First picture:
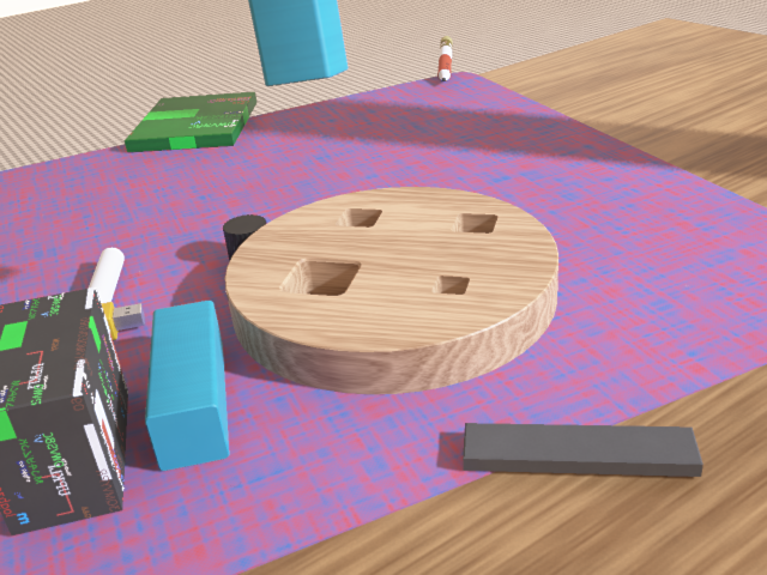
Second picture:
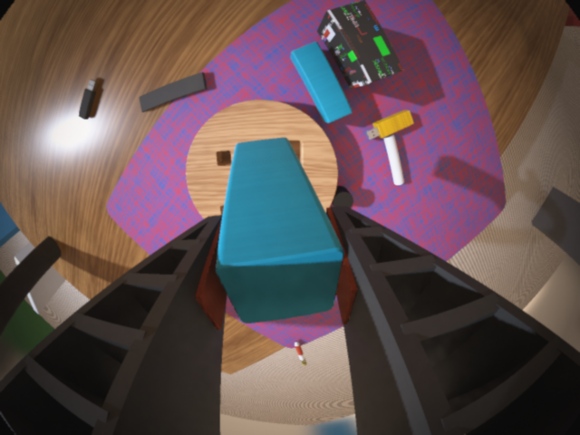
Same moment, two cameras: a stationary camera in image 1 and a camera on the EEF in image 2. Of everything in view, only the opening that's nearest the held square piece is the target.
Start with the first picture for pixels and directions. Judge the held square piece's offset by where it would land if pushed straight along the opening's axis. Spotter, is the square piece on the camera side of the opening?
Yes
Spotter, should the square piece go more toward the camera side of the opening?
No
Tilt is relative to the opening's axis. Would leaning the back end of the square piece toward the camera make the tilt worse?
No
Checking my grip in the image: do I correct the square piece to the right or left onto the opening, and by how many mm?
Left, 5 mm
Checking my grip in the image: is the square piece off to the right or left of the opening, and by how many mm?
Right, 5 mm
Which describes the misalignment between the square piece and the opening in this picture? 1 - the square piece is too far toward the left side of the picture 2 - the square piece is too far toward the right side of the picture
2
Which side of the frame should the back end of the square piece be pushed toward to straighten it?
Right
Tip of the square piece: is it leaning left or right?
Right.
